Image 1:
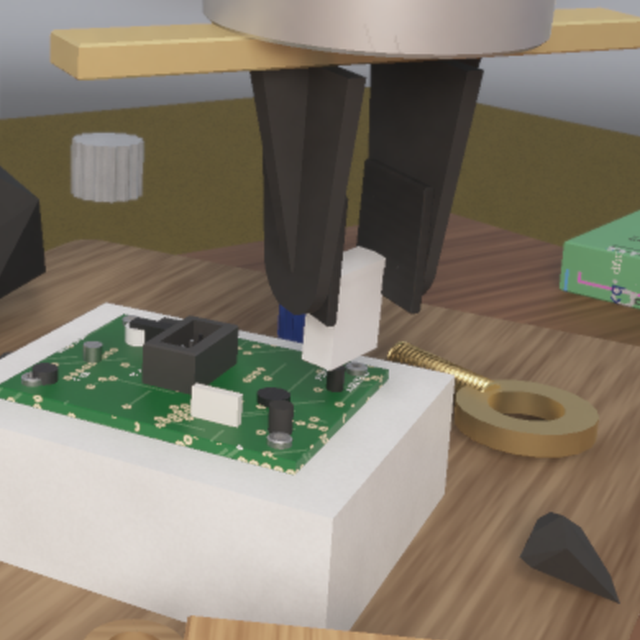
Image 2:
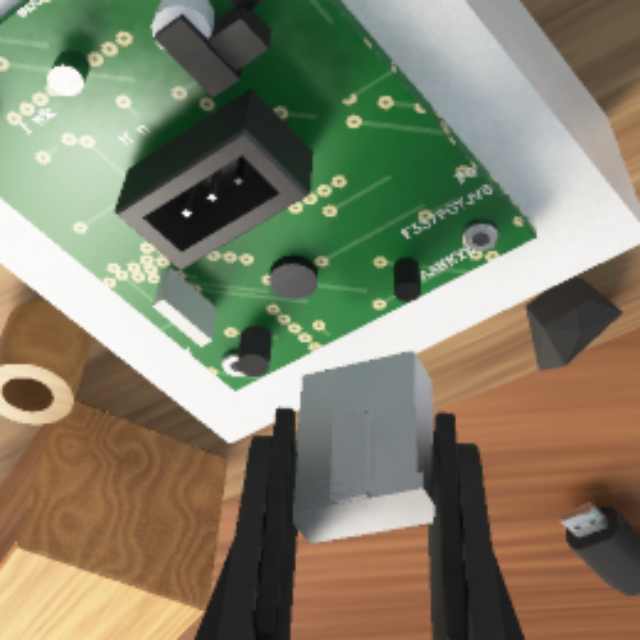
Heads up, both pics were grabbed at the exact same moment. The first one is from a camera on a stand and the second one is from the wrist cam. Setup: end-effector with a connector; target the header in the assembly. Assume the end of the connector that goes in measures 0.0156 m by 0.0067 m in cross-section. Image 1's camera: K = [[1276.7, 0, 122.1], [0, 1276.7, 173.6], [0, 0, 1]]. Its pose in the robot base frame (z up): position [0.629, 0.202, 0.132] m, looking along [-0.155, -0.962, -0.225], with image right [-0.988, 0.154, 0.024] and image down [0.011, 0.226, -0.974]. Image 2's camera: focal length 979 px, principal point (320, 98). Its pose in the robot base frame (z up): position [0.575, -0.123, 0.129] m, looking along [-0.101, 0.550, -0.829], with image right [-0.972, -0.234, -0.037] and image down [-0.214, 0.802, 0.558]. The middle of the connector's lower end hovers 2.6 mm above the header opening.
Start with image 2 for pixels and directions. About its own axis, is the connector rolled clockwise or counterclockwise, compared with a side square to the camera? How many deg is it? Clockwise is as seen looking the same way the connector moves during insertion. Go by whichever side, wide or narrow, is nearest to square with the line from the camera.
counterclockwise, 23 degrees

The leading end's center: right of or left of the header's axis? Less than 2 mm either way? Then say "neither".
right

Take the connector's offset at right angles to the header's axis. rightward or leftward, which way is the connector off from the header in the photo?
rightward

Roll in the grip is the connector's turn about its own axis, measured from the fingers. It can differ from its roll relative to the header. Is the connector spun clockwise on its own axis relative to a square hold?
no

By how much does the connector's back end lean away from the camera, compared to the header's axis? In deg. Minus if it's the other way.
4

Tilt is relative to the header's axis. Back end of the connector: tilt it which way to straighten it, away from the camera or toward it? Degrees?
Toward the camera, 4°

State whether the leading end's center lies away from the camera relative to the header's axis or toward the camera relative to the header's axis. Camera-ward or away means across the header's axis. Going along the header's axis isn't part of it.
away

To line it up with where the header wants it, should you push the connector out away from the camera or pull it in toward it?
Pull in

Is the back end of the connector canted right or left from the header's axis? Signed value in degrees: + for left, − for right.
0

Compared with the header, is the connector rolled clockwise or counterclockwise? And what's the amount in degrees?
clockwise, 15 degrees
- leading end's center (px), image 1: (339, 354)
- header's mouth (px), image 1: (192, 333)
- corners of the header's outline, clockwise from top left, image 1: (159, 341), (193, 319), (223, 325), (190, 348)
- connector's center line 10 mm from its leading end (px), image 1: (344, 307)
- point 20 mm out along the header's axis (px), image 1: (195, 241)
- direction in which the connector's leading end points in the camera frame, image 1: [-0.04, 0.95, 0.30]
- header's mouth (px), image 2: (210, 205)
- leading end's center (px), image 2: (366, 376)
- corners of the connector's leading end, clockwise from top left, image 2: (302, 373), (413, 348), (431, 378), (322, 402)
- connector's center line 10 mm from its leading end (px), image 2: (365, 443)
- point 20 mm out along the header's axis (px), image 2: (185, 332)
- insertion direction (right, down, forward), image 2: [0.04, -0.56, 0.83]
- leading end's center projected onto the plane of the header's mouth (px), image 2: (366, 360)
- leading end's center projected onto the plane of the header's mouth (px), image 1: (338, 366)

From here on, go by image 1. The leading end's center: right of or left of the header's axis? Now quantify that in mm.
right, 30 mm

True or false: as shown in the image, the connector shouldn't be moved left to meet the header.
False

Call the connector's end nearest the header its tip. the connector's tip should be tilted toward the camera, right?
yes

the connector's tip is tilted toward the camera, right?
no
